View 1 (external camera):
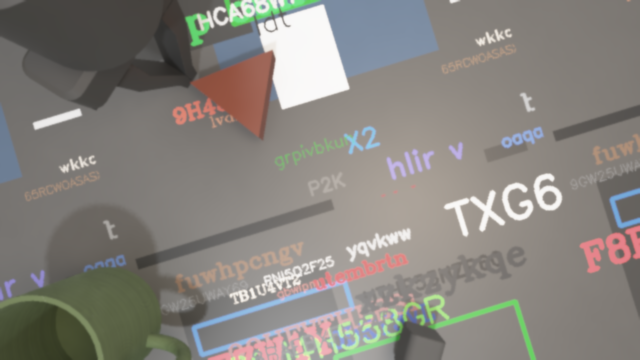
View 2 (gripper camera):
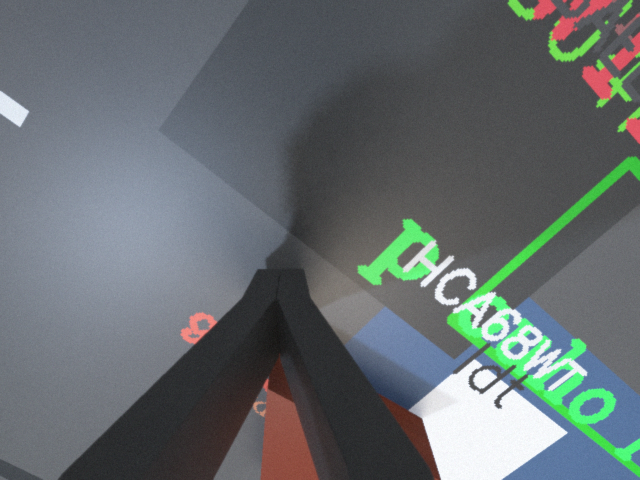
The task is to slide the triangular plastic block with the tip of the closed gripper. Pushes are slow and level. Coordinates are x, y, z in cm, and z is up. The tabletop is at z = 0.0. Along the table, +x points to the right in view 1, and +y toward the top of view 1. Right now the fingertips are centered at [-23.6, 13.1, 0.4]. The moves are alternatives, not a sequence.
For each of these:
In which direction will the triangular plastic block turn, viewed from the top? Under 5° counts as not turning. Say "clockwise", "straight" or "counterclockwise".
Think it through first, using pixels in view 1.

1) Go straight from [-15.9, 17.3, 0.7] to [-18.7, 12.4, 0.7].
Center of mass: [243, 93]
Path: [283, 18] to [247, 82]
Looking along the push, its line passes 0.3 cm right of the center of mass.
The fingertip meets that side 51° from head-on, so it slides along it, and the force ends up left of the center of mass.
That turns it clockwise.
Answer: clockwise

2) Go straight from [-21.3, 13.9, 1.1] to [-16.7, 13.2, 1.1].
Center of mass: [243, 93]
Path: [210, 60] to [273, 70]
Looking along the push, its line passes 2.0 cm left of the center of mass.
Pushing on the left turns it clockwise.
Answer: clockwise

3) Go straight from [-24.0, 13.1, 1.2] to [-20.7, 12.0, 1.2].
Center of mass: [243, 93]
Path: [173, 71] to [218, 86]
The line of the push goes through the center of mass.
The fingertip meets that side 50° from head-on, so it slides along it, and the force ends up right of the center of mass.
That turns it counterclockwise.
Answer: counterclockwise

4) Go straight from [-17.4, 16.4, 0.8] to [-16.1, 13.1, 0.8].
Center of mass: [243, 93]
Path: [263, 29] to [281, 73]
Looking along the push, its line passes 3.2 cm left of the center of mass.
Pushing on the left turns it clockwise.
Answer: clockwise

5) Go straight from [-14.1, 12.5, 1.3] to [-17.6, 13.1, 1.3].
Center of mass: [243, 93]
Path: [308, 79] to [260, 71]
Looking along the push, its line passes 1.8 cm right of the center of mass.
Pushing on the right turns it counterclockwise.
Answer: counterclockwise
